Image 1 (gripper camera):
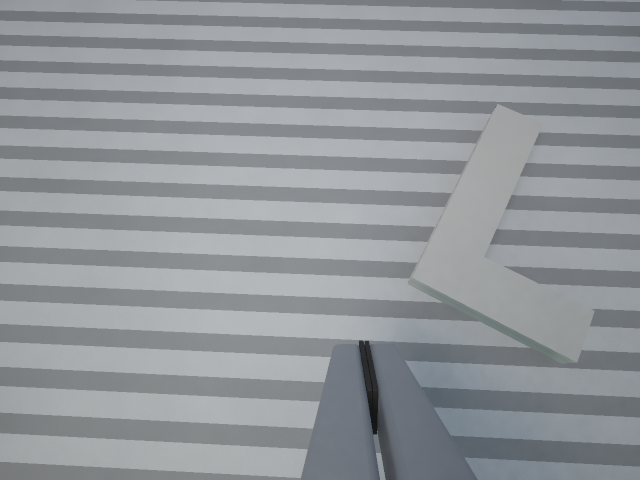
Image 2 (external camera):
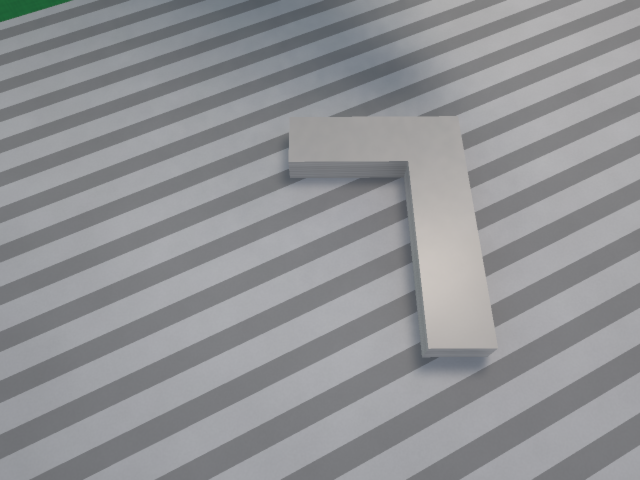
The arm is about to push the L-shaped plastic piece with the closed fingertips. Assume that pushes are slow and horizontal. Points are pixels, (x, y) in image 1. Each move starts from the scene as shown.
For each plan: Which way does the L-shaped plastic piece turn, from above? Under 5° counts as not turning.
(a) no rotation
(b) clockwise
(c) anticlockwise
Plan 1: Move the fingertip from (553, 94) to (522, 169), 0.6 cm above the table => a
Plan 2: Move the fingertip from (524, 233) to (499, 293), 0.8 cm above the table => b
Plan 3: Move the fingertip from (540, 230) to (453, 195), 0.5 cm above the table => c
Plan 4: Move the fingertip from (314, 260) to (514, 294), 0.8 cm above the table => c
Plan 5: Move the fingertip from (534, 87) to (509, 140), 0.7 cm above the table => a
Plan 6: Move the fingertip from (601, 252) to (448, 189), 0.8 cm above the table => c
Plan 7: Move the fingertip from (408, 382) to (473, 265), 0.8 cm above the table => a
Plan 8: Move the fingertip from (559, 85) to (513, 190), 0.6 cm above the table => a
